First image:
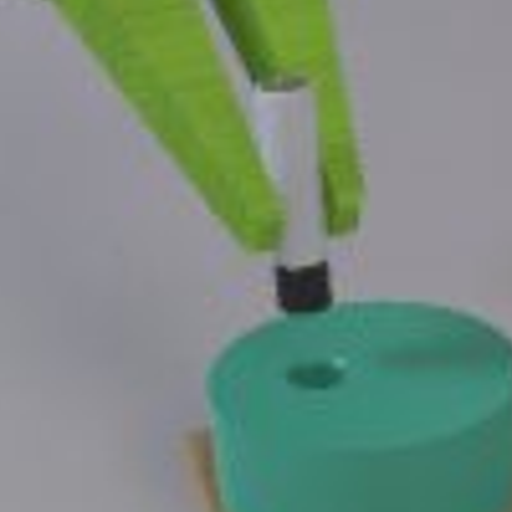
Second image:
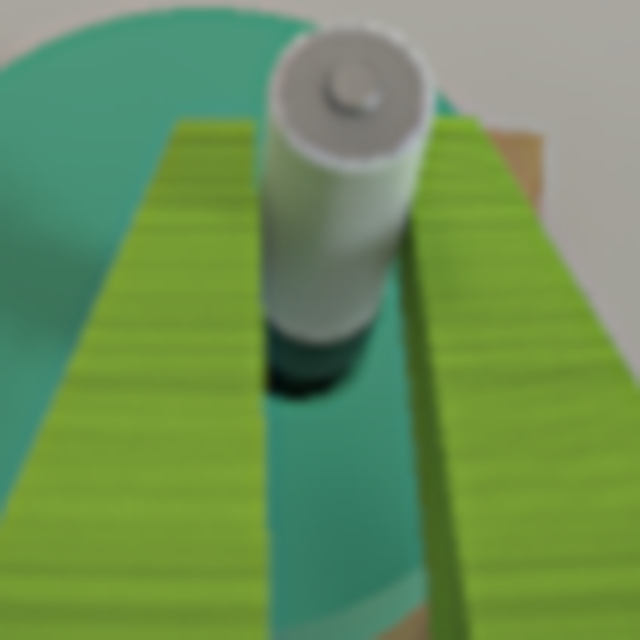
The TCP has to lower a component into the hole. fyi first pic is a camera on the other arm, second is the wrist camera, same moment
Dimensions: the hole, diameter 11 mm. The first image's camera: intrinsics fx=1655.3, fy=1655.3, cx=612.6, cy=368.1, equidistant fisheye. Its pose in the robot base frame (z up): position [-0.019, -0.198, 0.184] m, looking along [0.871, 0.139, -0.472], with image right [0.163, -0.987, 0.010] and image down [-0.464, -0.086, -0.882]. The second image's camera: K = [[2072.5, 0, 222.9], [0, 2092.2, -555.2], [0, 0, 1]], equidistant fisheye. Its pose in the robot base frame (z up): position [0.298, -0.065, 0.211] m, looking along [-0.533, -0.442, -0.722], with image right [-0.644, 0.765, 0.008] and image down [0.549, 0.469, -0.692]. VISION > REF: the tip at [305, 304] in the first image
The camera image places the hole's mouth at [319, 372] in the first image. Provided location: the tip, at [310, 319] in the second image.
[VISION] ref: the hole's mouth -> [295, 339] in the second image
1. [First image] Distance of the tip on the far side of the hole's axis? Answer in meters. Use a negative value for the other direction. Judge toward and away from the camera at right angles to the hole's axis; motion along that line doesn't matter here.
0.0026
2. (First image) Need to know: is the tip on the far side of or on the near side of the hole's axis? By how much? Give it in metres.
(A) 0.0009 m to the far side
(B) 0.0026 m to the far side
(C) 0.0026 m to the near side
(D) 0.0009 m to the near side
B
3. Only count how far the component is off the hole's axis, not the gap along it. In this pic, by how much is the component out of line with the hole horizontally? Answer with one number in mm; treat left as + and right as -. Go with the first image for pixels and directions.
+1.6 mm
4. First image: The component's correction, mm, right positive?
1.6 mm
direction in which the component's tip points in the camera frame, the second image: [-0.02, 0.68, 0.73]
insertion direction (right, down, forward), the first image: [-0.01, 0.88, 0.47]
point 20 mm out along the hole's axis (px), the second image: [305, 257]
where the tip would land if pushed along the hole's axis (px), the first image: [310, 366]
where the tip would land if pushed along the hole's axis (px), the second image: [303, 370]
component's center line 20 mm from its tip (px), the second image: [327, 231]
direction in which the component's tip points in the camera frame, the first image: [0.01, 0.88, 0.47]
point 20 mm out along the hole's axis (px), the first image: [311, 278]
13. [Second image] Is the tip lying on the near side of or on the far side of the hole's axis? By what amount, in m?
0.0028 m to the near side
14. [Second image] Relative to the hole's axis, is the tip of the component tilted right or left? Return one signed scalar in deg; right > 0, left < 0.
-1
